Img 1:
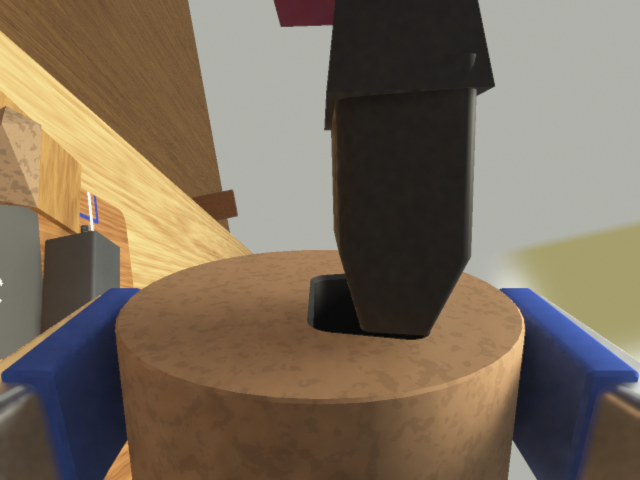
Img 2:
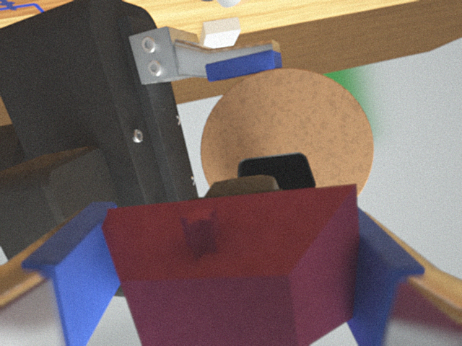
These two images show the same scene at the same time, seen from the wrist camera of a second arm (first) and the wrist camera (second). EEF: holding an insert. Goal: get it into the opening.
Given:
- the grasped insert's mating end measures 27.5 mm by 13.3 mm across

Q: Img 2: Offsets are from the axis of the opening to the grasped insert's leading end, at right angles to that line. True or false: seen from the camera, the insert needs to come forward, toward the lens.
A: True
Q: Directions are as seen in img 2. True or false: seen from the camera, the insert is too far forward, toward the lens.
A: False
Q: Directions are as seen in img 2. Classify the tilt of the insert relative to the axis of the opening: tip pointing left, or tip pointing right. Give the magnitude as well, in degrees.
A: 1° left
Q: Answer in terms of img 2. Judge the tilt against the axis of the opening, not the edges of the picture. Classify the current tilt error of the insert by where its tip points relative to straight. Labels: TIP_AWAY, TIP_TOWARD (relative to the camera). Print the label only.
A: TIP_AWAY
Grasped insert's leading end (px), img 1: [385, 311]
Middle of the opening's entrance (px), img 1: [358, 297]
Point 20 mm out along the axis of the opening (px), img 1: [361, 175]
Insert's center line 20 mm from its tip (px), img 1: [385, 163]
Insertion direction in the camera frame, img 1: [0.00, 0.98, 0.20]
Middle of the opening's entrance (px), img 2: [273, 175]
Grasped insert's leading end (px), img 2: [247, 186]
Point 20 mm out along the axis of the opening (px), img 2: [270, 197]
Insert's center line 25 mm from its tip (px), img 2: [238, 215]
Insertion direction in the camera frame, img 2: [0.20, -0.34, 0.92]
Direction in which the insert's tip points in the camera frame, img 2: [0.17, -0.31, 0.94]
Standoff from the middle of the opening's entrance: 1.8 mm
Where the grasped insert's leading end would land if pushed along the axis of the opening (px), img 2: [248, 184]
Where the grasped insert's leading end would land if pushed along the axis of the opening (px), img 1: [385, 323]
